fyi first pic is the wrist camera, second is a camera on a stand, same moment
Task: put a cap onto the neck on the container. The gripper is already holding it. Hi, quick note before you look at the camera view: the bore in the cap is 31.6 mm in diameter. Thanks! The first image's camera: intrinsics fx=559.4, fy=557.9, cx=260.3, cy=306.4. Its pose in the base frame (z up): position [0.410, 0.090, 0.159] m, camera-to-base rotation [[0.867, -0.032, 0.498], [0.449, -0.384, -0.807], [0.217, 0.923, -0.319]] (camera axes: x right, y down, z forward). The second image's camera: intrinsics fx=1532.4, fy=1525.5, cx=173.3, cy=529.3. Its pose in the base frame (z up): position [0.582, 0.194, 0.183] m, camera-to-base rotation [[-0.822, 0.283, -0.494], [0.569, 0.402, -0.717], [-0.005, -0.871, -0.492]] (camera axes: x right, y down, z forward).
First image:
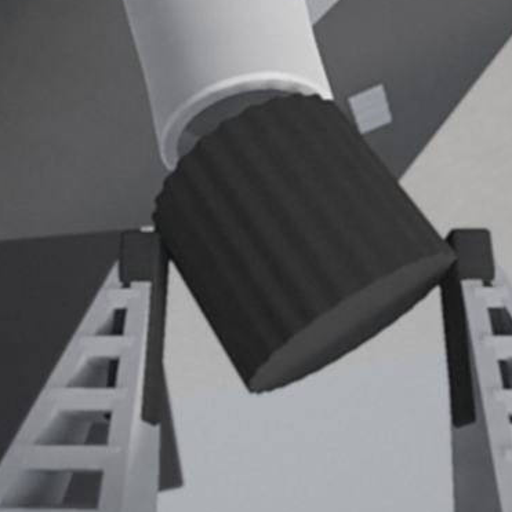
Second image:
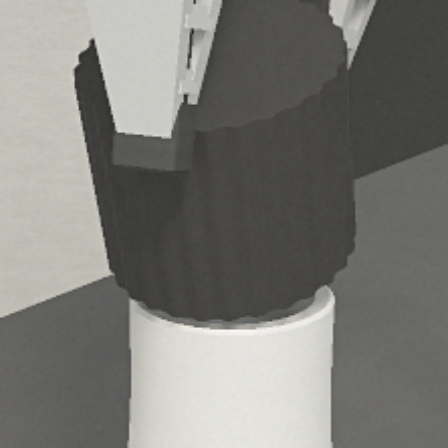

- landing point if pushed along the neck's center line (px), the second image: [230, 289]
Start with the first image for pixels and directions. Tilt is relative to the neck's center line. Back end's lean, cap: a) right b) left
a
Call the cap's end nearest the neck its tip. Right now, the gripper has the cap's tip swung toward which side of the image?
Left
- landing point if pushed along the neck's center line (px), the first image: [242, 145]
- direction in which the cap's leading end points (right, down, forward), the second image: [0.12, 0.69, 0.72]
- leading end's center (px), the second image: [231, 243]
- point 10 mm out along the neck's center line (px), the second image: [232, 226]
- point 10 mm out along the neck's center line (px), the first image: [262, 192]
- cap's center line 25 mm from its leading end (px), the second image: [212, 88]
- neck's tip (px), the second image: [231, 293]
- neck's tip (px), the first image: [249, 141]
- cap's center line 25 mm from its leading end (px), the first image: [335, 304]
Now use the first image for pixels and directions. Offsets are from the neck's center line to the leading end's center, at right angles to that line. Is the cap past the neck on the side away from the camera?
Yes
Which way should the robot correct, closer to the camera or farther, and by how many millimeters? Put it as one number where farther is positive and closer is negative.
-1 mm
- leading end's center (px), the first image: [251, 181]
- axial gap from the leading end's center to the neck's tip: 7 mm
